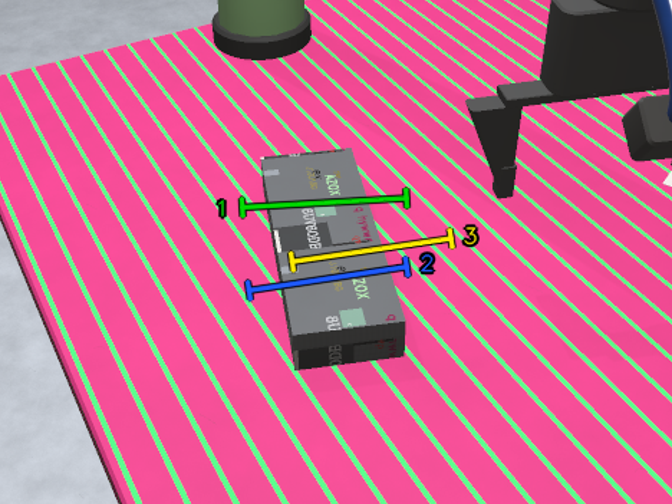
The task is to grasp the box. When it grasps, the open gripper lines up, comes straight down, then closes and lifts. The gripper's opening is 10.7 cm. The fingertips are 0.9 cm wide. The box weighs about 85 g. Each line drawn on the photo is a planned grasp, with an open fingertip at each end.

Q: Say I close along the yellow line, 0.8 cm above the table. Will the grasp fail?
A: Yes.
